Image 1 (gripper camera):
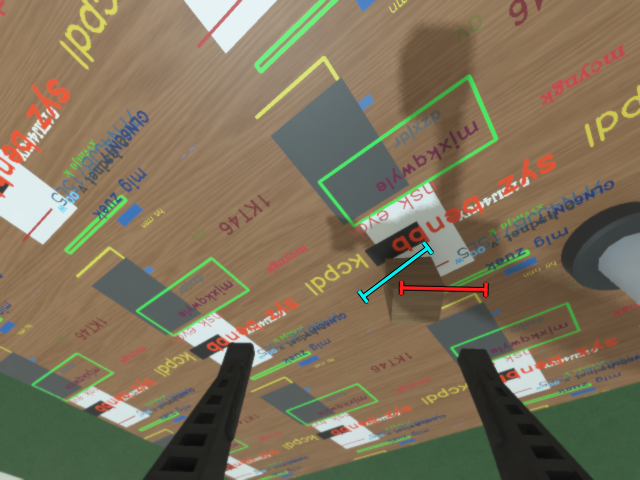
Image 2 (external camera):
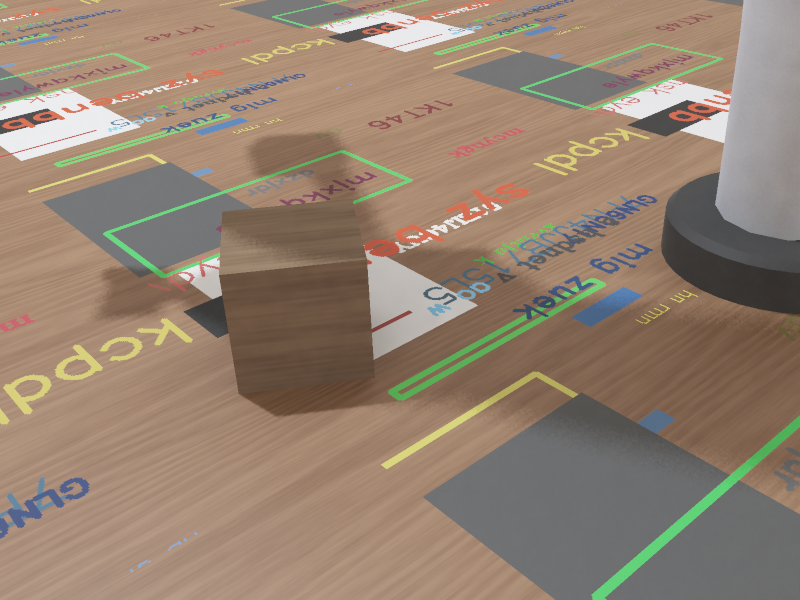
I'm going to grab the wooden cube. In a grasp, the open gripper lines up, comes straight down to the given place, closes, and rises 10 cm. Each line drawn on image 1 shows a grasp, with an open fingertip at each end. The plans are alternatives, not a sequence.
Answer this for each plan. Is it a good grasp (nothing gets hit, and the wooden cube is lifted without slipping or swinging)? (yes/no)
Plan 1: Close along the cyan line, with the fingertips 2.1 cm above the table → no
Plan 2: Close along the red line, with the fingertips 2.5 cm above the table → no
